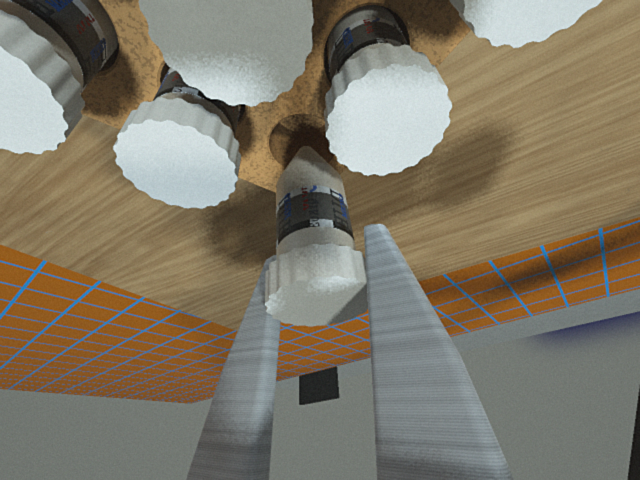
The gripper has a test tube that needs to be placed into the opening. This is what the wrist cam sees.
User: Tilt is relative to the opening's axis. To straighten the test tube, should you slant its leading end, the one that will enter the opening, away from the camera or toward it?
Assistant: toward
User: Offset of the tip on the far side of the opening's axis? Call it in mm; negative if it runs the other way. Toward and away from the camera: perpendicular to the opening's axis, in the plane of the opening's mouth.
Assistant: 2
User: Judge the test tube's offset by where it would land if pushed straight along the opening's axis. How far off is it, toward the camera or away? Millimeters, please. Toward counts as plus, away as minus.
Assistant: -2 mm
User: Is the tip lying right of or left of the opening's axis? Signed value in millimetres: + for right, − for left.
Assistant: 1
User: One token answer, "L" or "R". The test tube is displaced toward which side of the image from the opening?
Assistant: R
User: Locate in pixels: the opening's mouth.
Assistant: (303, 147)
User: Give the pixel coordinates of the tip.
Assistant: (306, 152)
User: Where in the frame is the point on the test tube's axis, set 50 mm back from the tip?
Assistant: (316, 251)
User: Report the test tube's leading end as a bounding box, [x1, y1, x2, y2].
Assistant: [298, 145, 313, 158]
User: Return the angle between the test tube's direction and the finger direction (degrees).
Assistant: 10 degrees
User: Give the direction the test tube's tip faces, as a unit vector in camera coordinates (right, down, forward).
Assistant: [-0.10, -0.79, 0.60]
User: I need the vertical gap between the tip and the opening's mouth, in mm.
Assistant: 1 mm
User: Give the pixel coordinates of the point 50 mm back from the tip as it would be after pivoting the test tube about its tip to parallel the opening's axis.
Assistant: (309, 254)
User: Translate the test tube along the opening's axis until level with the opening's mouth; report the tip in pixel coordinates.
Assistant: (306, 150)
